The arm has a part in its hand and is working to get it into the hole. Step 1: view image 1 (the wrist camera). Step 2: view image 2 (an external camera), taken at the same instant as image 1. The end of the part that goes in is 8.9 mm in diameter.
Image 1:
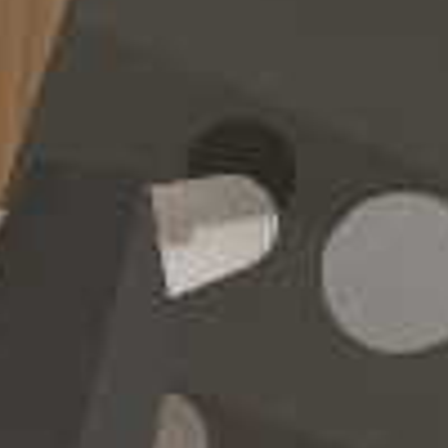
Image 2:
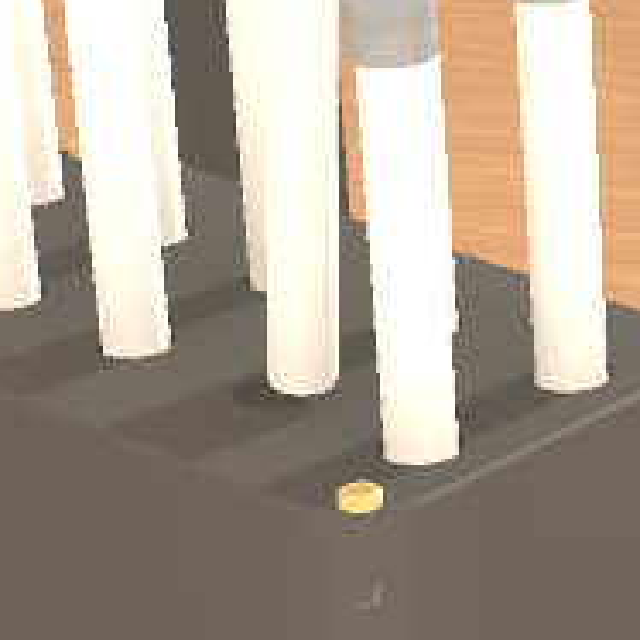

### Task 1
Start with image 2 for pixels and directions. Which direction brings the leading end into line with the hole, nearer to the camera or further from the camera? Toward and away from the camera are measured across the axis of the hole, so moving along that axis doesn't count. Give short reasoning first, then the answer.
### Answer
Image 2: leading end at [302, 382], hole at [273, 392]
Image 1: leading end at [231, 221], hole at [240, 172]
Let g be the gap along the axis, d the offset away from image 2's camera, and s the offset to the right in image 2
s ≈ 3.8 mm
In image 2 it looks 0.8 mm out along the axis: 0.91 g + 0.41 d = 0.8
In image 1 it looks 0.4 mm out along the axis: 0.24 g - 0.78 d - 0.57 s = 0.4
Solving: g = 2.1 mm, d = -2.7 mm
So: Further
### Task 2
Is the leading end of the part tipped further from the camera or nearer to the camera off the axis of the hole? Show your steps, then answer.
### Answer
Leading end at [302, 382]
30 mm back along its center line: [301, 153]
If it were straight, that would be at [283, 157]
The difference has a component of 2.9 px further from the camera
At about 2.93 px/mm, that's 2.9 / 2.93 = 1.0 mm
Its back end leans asin(1.0 / 30) = 2° that way, so its leading end points nearer to the camera
So: Nearer
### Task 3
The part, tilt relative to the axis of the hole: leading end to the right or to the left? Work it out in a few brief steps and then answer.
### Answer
Leading end at [302, 382]
30 mm back along its center line: [301, 153]
If it were straight, that would be at [283, 157]
The difference has a component of 18.5 px to the right
At about 8.22 px/mm, that's 18.5 / 8.22 = 2.3 mm
Its back end leans asin(2.3 / 30) = 4° that way, so its leading end points to the left
So: Left
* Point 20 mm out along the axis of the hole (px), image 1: [181, 168]
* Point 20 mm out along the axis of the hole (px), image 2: [260, 244]
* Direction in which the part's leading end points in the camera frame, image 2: [0.01, 0.90, 0.44]
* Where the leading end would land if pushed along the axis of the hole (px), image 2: [304, 398]
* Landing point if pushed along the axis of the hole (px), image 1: [236, 221]
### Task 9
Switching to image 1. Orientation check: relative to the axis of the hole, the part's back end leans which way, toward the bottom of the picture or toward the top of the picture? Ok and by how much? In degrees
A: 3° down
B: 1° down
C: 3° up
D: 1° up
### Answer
A
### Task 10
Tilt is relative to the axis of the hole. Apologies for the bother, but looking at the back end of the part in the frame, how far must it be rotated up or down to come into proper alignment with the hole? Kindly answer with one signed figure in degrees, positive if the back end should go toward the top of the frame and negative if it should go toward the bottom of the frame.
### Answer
+3°
